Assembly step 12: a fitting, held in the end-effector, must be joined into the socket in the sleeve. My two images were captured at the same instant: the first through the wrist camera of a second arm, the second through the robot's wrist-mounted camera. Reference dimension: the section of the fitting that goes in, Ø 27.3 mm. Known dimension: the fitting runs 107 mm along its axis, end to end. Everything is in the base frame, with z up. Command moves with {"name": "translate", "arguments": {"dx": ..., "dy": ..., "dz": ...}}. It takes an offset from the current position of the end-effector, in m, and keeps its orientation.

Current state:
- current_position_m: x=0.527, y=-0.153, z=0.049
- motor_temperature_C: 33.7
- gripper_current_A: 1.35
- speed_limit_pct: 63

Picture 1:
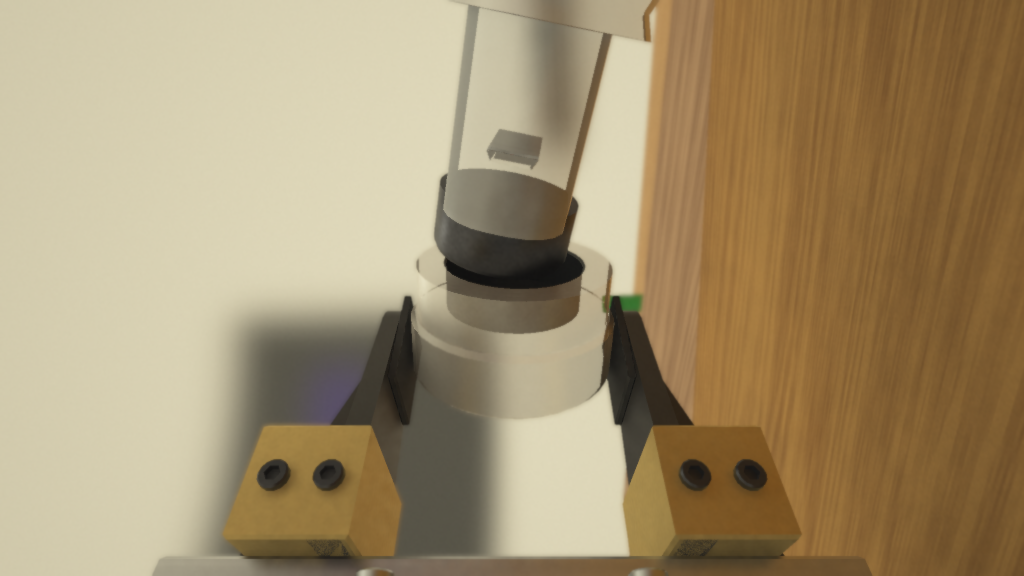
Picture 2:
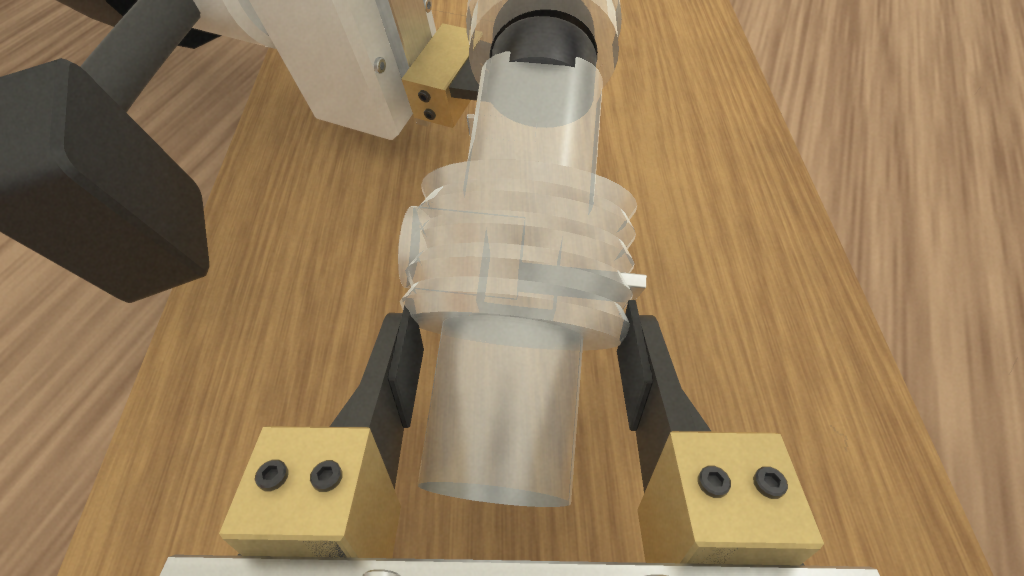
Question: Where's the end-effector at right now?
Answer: x=0.527, y=-0.153, z=0.049
